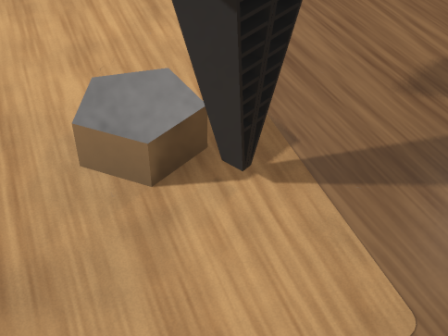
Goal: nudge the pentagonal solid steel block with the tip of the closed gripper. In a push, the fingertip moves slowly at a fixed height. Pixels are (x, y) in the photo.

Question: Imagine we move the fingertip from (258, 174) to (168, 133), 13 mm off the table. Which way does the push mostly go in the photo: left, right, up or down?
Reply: left

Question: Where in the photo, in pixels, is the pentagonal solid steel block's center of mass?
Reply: (139, 123)

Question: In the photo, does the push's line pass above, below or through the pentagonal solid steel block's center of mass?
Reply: Through it

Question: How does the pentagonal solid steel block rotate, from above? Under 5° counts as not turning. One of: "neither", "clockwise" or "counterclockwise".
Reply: neither
